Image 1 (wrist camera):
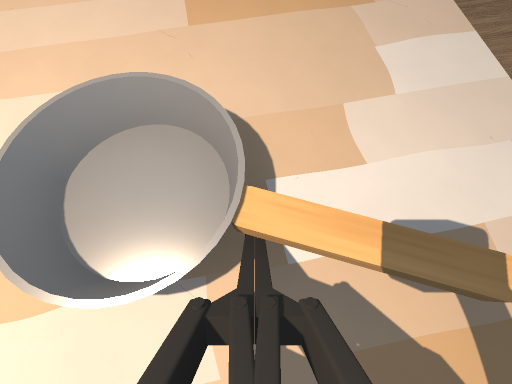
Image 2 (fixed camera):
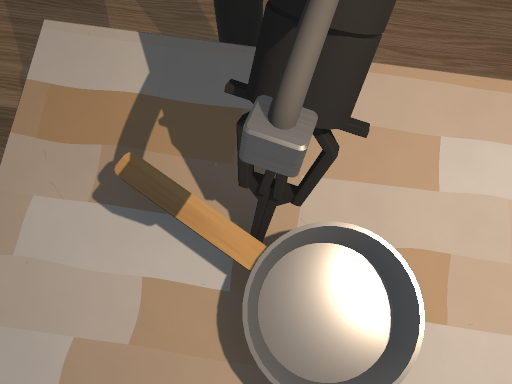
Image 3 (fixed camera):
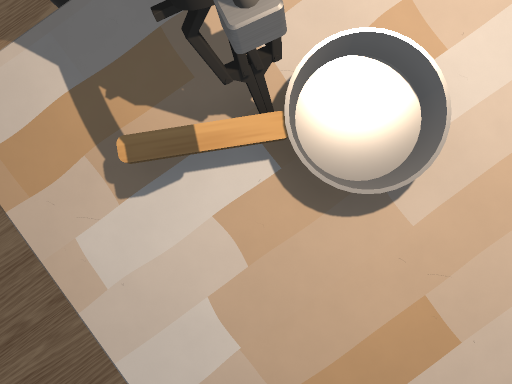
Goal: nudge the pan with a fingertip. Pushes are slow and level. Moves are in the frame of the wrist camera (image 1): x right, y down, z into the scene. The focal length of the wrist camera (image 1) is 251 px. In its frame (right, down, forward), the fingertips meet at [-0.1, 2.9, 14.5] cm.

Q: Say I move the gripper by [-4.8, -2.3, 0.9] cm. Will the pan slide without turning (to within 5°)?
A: Yes
